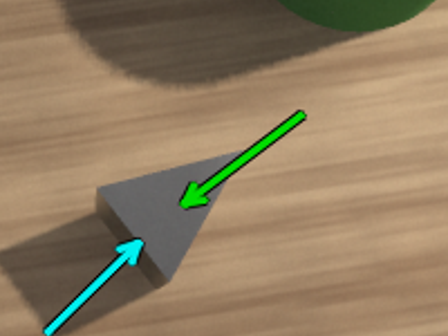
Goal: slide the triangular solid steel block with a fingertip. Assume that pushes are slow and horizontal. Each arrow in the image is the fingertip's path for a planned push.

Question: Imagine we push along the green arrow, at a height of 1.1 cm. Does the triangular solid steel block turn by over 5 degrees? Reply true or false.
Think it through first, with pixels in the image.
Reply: The push goes from (301, 115) to (184, 203).
In the image, it goes mostly left.
The center of mass is at (163, 216). Projected to the push's height, it's at (160, 221).
The push's line passes through the center of mass.
Pushing left, through the center of mass, slides it with almost no turn.
Answer: false
